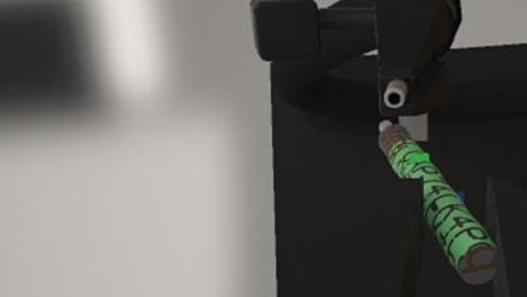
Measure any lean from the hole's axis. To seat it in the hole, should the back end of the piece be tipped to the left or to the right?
left

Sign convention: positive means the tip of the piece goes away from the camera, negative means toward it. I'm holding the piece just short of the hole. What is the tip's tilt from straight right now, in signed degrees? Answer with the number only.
7

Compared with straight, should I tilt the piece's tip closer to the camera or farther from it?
Closer to the camera.
